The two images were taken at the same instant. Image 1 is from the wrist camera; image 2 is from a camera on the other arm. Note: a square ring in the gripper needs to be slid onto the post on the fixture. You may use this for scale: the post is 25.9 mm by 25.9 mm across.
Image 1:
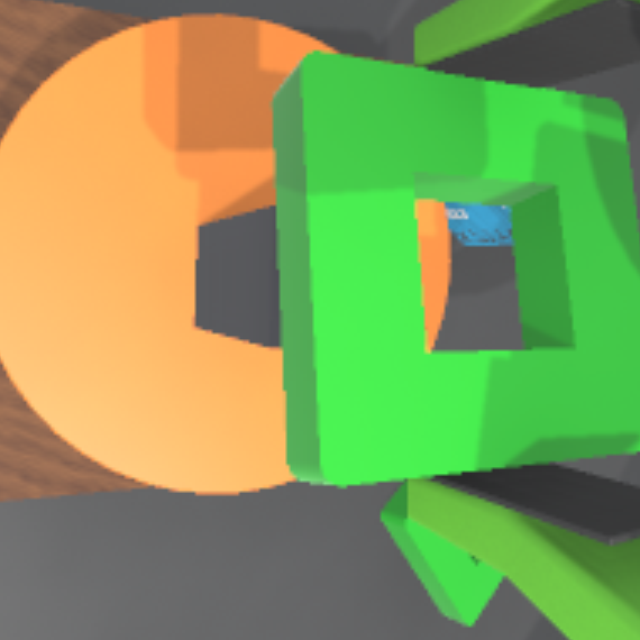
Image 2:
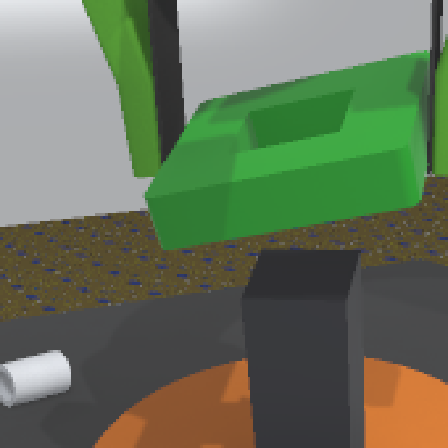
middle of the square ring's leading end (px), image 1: [451, 278]
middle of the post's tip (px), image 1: [337, 278]
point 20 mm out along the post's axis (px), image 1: [383, 278]
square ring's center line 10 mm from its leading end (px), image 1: [483, 267]
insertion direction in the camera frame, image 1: [-0.46, 0.01, 0.89]
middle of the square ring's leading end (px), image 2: [305, 174]
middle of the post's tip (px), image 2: [302, 274]
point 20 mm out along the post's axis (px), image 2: [298, 200]
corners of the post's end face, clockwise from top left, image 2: [261, 249], [360, 250], [346, 301], [241, 298]
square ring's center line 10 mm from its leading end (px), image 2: [295, 136]
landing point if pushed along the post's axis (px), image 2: [309, 250]
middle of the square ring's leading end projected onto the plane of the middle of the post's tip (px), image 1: [396, 278]

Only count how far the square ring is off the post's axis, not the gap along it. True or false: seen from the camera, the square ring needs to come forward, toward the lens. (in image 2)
True

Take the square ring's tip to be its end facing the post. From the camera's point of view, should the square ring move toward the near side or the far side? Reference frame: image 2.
Toward the near side.

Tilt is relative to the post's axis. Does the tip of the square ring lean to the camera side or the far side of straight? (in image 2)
It leans to the camera side, by 2°.

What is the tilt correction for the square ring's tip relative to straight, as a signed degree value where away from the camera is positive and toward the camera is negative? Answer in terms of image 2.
+2°
